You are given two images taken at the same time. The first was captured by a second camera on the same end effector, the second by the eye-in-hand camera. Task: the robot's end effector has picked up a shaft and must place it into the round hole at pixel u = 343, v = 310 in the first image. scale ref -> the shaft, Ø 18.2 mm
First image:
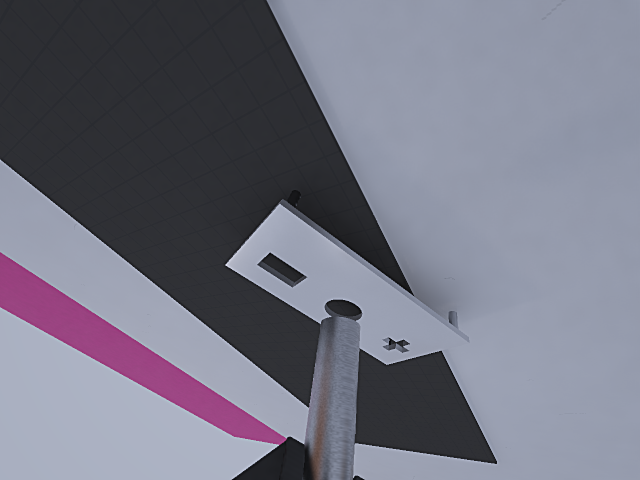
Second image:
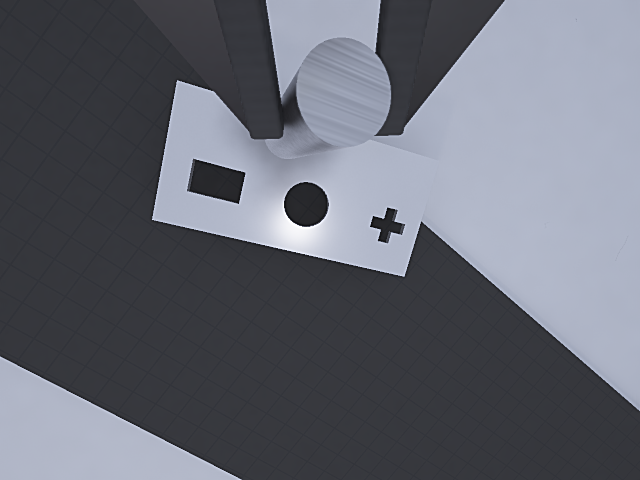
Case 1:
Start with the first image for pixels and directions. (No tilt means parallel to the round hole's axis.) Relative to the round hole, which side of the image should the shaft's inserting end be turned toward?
Right

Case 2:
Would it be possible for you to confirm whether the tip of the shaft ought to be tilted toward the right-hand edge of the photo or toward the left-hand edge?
It ought to be tilted toward the right-hand edge.

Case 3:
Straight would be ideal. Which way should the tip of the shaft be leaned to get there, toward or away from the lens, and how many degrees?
Away from the lens, 6°

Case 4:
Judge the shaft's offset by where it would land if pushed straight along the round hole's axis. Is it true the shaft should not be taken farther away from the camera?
No
